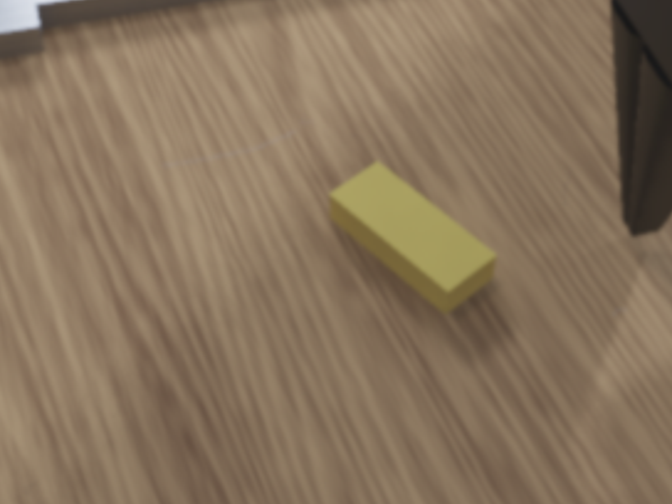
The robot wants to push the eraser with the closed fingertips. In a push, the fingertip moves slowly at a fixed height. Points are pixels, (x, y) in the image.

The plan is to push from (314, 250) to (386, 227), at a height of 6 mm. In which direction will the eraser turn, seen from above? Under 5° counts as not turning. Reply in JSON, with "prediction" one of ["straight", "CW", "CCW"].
{"prediction": "CW"}
